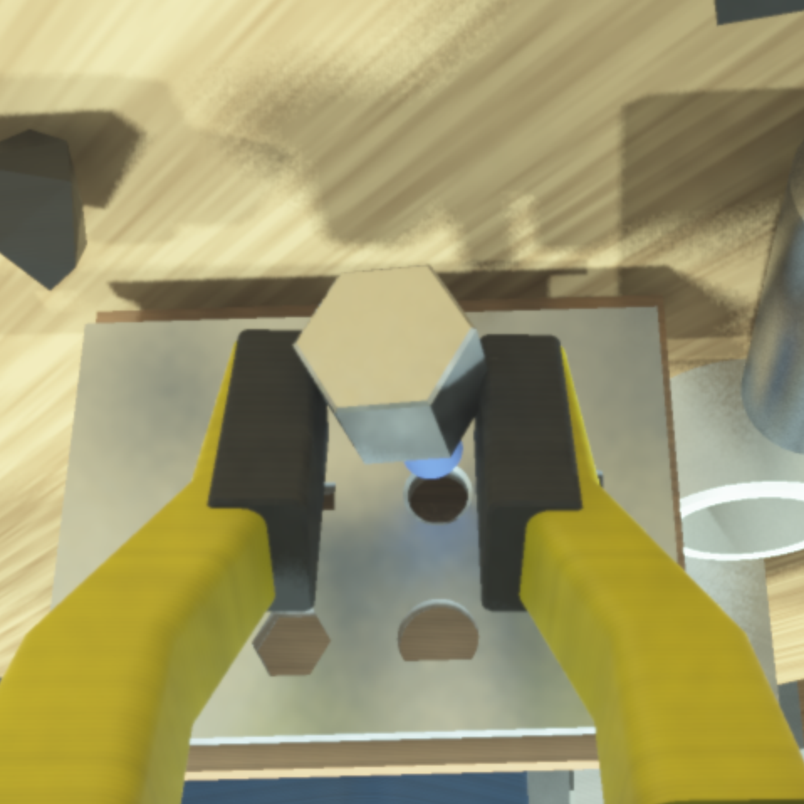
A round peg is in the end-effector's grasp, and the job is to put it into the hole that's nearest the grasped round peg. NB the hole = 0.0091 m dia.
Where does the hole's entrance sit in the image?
(437, 493)
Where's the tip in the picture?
(434, 454)
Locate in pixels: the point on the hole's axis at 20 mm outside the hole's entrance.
(426, 433)
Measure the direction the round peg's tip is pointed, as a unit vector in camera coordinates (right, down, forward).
[0.12, 0.35, 0.93]
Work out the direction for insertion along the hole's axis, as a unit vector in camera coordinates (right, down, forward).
[0.01, 0.35, 0.94]
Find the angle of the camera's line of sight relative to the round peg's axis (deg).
27
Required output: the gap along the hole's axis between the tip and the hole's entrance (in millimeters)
6.9
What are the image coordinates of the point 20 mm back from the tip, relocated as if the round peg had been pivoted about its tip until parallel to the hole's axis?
(421, 387)
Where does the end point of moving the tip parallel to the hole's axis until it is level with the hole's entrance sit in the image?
(437, 473)
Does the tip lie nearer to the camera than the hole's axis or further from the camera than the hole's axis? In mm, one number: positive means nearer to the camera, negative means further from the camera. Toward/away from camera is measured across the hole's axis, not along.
-3.1
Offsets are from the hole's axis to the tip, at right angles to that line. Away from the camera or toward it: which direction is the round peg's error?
Away from the camera.
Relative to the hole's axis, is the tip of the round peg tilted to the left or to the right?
Right
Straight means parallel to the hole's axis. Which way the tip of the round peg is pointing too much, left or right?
It points too much to the right.
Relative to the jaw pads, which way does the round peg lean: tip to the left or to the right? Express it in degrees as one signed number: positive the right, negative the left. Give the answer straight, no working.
11
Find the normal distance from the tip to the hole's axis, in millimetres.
3.2
